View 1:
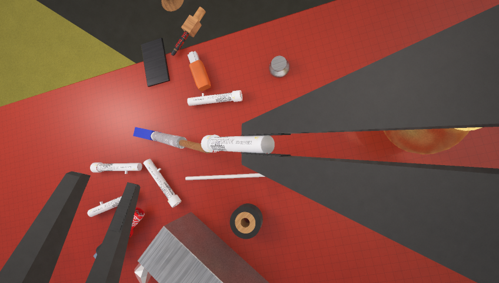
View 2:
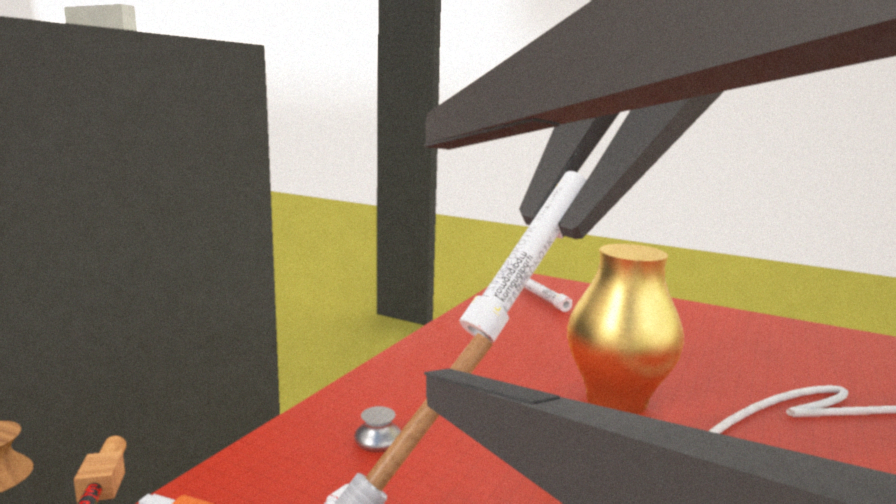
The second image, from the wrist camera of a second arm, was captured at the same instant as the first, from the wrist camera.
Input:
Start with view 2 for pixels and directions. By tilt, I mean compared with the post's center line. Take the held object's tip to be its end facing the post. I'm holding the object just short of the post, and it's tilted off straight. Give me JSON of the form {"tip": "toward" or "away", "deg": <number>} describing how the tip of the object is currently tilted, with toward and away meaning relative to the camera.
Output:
{"tip": "toward", "deg": 3.1}

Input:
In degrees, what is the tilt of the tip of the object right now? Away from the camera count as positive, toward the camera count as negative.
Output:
-3.1°

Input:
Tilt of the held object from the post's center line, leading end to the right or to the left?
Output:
right

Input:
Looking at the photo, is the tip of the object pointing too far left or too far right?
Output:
It's pointing too far right.

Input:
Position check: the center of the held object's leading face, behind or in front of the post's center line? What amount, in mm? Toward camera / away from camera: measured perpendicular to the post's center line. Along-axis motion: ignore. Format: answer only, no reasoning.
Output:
behind, 3 mm

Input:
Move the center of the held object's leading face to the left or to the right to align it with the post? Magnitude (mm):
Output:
right, 4 mm

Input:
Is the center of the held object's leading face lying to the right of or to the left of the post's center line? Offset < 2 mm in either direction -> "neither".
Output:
left
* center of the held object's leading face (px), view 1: (208, 143)
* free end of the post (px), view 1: (207, 149)
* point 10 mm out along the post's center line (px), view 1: (214, 150)
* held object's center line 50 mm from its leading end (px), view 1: (247, 144)
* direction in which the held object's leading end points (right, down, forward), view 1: [-0.61, 0.00, 0.79]
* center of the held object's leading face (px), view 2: (476, 331)
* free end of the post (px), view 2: (484, 339)
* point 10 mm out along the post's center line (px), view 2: (502, 315)
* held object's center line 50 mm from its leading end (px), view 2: (551, 219)
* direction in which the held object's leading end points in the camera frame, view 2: [-0.55, 0.76, -0.33]
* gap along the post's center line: 1 mm
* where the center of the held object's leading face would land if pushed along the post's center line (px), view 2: (474, 333)
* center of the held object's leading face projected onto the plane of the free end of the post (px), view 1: (208, 143)
